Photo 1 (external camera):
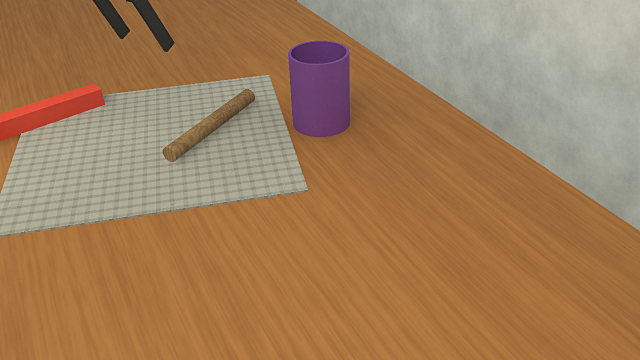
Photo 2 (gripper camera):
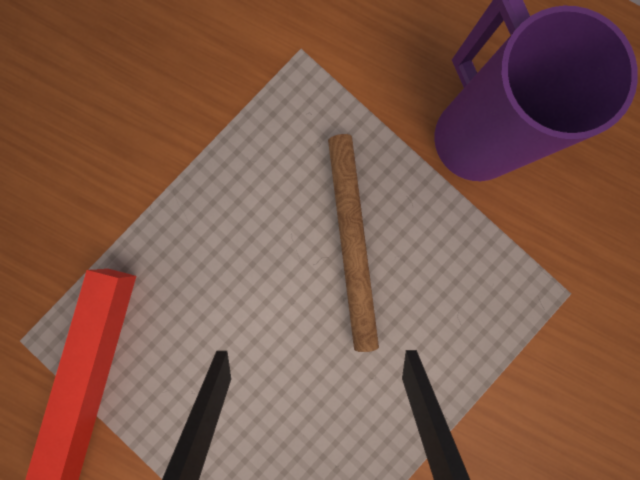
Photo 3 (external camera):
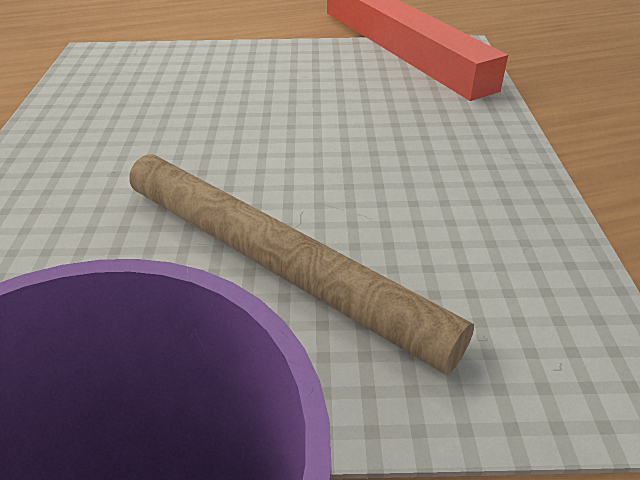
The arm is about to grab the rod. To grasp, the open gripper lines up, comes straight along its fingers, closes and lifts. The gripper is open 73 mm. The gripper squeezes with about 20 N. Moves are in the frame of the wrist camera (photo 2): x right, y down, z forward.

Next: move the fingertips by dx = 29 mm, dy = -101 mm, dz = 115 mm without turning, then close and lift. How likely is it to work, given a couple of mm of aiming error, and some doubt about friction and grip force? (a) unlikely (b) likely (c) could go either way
a
